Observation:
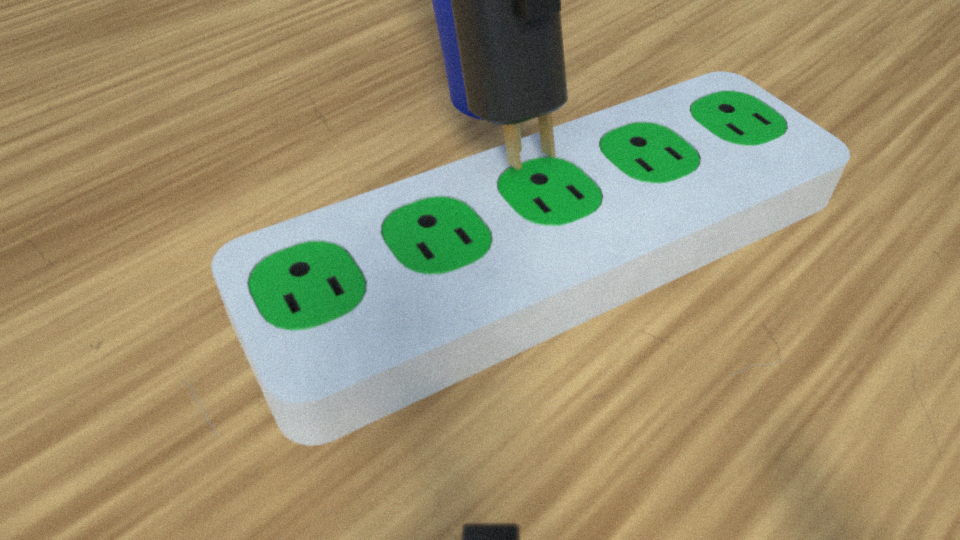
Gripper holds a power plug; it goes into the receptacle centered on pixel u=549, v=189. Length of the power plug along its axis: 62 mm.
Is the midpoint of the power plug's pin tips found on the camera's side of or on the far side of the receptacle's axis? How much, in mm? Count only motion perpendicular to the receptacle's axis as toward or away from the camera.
11.6 mm to the far side

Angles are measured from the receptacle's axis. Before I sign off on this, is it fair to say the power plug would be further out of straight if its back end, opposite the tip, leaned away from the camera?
Yes

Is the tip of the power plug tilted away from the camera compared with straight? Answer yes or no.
no
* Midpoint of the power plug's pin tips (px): (524, 156)
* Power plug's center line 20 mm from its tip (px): (516, 97)
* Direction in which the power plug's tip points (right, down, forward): [0.15, 0.84, 0.52]
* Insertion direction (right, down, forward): [-0.01, 0.69, 0.72]
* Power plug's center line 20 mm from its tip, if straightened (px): (527, 104)
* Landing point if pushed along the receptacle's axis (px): (523, 164)
